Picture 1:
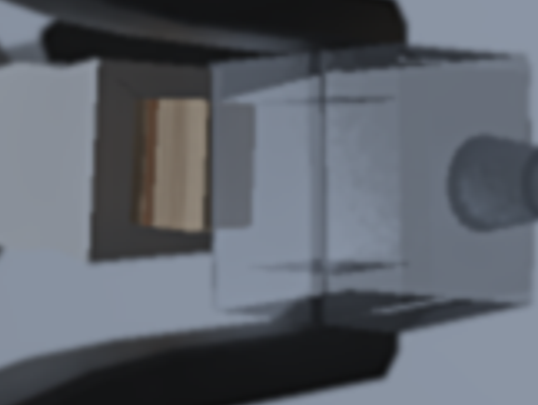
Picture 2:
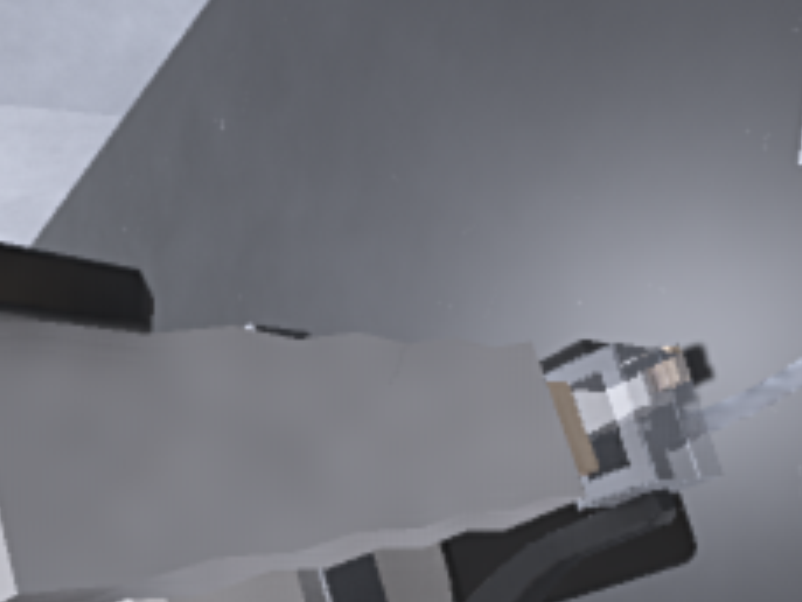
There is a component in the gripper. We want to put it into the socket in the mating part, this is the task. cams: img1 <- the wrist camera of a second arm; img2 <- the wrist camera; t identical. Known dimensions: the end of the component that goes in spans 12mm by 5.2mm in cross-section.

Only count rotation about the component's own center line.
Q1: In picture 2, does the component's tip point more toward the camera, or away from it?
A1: away
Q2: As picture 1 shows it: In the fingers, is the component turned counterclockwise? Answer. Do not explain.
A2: no
